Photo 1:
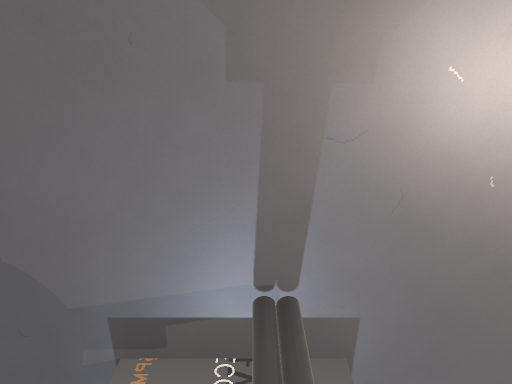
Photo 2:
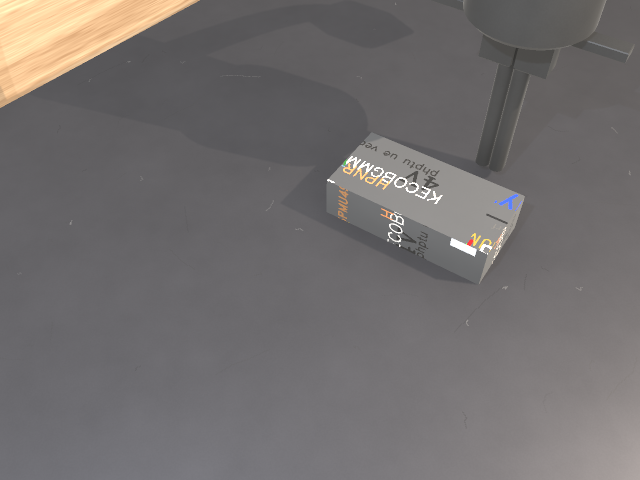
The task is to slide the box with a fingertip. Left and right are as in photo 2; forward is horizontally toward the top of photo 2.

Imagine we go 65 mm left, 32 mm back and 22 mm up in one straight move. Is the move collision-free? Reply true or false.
false
